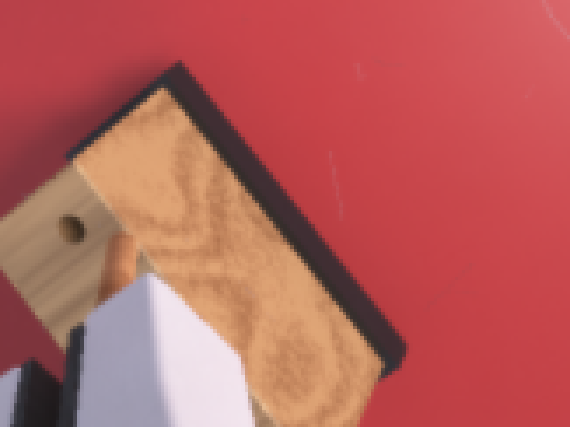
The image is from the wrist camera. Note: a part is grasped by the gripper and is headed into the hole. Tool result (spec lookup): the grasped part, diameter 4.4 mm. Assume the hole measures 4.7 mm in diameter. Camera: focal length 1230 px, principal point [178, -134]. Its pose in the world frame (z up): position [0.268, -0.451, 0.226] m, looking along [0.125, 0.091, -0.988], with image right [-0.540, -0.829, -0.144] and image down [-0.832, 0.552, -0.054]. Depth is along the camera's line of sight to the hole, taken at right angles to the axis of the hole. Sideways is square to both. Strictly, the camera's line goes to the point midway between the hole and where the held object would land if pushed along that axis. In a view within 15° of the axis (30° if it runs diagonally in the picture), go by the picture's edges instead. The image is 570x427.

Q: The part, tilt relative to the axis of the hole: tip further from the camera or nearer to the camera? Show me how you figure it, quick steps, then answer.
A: Tip at [123, 244]
10 mm back along its center line: [117, 281]
If it were straight, that would be at [91, 277]
The difference has a component of 13.3 px nearer to the camera
At about 6.26 px/mm, that's 13.3 / 6.26 = 2.1 mm
Its tail end leans asin(2.1 / 10) = 12° that way, so its tip points further from the camera
=> further
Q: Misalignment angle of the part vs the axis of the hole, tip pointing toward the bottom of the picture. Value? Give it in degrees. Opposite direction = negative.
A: -16
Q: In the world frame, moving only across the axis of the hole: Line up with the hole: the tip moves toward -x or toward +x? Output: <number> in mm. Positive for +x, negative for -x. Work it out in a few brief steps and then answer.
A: Move toward the bottom of the picture ≈ -6.7 mm, along [-0.98, -0.19, 0.03]
Move further from the camera ≈ 13.7 mm, along [-0.19, 0.93, -0.31]
x: -6.7 × -0.98 + 13.7 × -0.19 = 4.0 mm
=> 4.0
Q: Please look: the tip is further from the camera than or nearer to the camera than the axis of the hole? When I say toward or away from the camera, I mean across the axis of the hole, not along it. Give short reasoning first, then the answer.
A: Tip at [123, 244], hole at [71, 229]
Gap along the axis ≈ 11.9 mm
Pushed straight in, it lands at [156, 210]
Its miss has a component of 76.1 px nearer to the camera
Scale that way ≈ 5.57 px/mm
Offset = 76.1 / 5.57 = 13.7 mm
=> nearer
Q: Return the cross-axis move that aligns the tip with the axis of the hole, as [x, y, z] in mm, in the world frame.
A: [4.0, 14.0, -4.5]
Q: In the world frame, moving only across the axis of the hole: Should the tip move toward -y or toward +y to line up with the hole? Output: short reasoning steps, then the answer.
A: Move toward the bottom of the picture ≈ -6.7 mm, along [-0.98, -0.19, 0.03]
Move further from the camera ≈ 13.7 mm, along [-0.19, 0.93, -0.31]
y: -6.7 × -0.19 + 13.7 × 0.93 = 14.0 mm
=> +y
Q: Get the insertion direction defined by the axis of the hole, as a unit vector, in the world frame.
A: [0.03, -0.31, -0.95]
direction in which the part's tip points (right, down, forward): [0.03, -0.19, 0.98]
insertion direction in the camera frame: [0.38, -0.15, 0.91]
